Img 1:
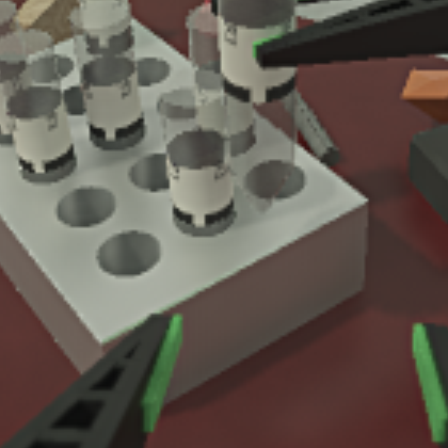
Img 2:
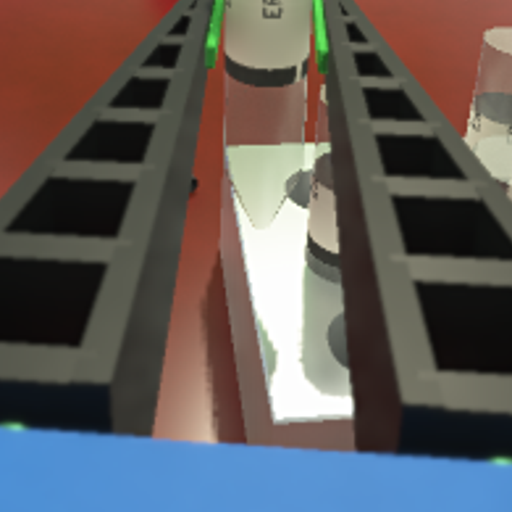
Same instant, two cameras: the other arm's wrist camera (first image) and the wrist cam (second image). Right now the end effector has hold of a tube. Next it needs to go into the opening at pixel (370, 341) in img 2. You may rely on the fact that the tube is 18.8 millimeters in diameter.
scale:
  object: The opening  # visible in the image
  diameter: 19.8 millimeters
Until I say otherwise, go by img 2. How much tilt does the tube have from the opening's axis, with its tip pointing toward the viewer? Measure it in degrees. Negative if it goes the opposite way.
-1

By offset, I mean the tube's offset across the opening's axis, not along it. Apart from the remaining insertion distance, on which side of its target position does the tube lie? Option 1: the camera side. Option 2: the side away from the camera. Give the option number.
2

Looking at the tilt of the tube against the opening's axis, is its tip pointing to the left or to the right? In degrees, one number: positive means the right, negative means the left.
1

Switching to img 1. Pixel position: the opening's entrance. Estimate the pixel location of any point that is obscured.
[275, 179]

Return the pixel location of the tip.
[261, 206]

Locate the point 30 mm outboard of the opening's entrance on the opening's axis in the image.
[272, 103]

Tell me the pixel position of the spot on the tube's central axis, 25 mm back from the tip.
[260, 138]

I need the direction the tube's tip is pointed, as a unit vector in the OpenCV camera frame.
[0.03, 0.67, 0.75]

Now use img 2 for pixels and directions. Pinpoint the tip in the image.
[260, 223]

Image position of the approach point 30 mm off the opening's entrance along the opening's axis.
[384, 236]

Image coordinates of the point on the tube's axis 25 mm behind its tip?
[263, 136]

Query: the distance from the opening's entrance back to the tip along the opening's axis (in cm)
1.66

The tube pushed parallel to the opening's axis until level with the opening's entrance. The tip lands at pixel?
[257, 276]

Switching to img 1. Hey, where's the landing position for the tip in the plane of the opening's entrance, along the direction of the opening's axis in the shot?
[263, 248]

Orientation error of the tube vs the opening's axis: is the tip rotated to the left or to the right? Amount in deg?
1° left

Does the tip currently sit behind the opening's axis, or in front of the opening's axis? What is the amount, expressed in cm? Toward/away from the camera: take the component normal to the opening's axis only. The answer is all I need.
3.13 cm in front

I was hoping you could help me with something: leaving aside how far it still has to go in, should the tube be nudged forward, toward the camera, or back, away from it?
back
